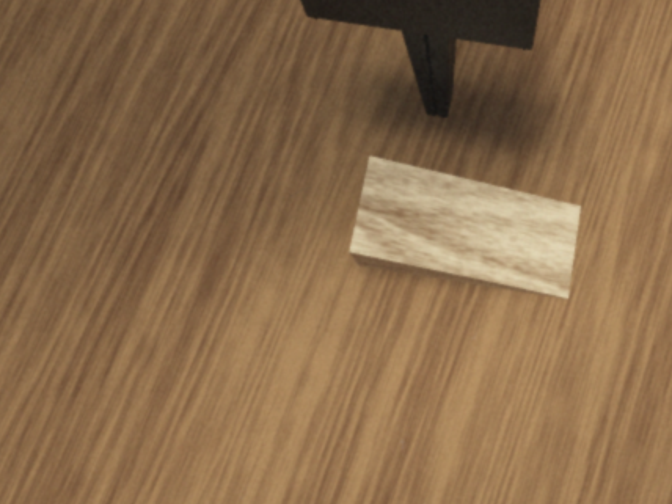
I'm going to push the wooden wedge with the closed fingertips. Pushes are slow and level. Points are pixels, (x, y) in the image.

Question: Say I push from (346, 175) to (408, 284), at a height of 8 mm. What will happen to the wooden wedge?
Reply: It slides, and turns counterclockwise by about 20° (seen from above).
